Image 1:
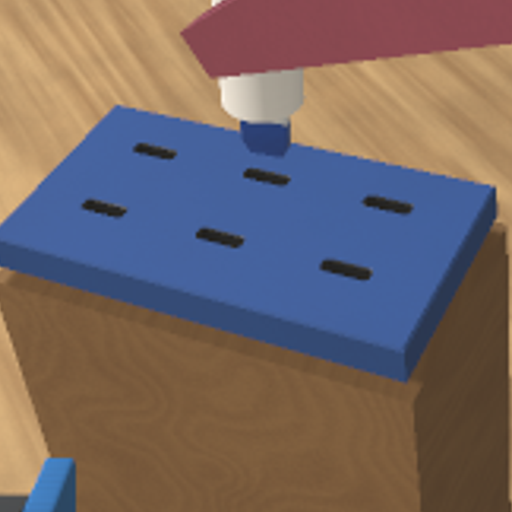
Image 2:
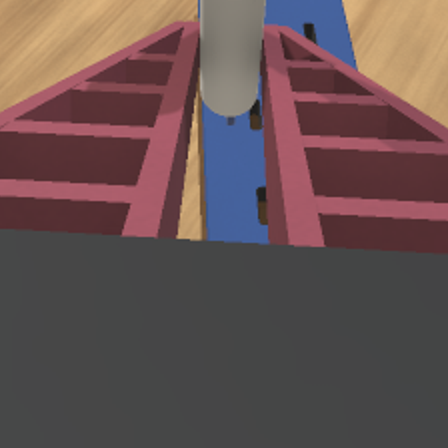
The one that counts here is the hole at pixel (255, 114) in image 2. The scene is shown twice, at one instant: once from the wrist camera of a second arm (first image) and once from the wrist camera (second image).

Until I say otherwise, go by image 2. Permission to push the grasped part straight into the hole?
Not yet. Swing the grasped part's top 3° away from the viewer, pivoting on its tip. Twist it 6° clockwise, as seen from its top. Shift the grasped part 5.5 mm to the right and 15.4 mm away from the viewer. Then push it straight in.
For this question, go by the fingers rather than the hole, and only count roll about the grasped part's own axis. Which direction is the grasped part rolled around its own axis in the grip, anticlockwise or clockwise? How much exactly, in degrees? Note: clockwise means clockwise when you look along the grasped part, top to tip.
anticlockwise, 12°
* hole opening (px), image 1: [220, 237]
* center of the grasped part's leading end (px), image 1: [267, 152]
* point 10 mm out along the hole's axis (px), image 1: [210, 185]
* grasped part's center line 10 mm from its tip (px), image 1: [262, 89]
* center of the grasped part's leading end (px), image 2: [228, 114]
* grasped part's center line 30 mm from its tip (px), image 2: [231, 17]
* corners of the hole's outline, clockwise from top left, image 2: [248, 99], [258, 99], [261, 129], [251, 129]
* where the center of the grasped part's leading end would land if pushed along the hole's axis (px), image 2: [228, 179]
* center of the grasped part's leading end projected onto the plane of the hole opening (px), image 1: [288, 290]
